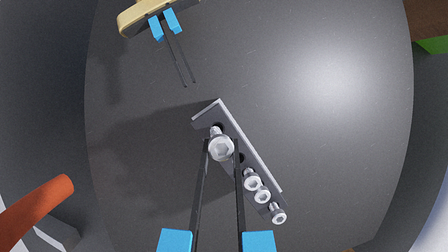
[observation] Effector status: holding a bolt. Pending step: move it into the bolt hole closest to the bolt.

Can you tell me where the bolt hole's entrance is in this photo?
(217, 129)

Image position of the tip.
(215, 131)

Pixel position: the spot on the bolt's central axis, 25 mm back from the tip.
(216, 135)

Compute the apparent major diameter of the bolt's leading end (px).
10 px

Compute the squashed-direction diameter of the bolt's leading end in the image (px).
10 px

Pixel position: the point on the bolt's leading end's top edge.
(215, 126)

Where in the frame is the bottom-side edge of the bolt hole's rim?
(217, 134)

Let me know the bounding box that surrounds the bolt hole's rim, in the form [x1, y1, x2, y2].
[211, 123, 223, 134]

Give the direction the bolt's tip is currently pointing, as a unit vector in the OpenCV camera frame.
[-0.12, -0.13, 0.98]

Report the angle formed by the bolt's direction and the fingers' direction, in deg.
21°

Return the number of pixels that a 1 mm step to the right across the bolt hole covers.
0.9

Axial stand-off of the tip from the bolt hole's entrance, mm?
Can't tell exactly when looking along the axis: roughly 0 to 14 mm. A look from the side would help.

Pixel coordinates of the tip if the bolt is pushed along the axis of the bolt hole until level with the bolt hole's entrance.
(215, 130)

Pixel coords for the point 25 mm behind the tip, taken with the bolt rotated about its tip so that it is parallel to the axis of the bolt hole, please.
(214, 136)

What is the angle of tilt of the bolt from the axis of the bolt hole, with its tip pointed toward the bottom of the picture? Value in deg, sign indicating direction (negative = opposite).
+1

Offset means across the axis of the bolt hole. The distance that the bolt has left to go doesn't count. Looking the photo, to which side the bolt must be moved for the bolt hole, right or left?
Right

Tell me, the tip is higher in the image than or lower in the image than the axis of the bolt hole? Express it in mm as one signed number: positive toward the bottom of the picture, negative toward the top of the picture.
+1
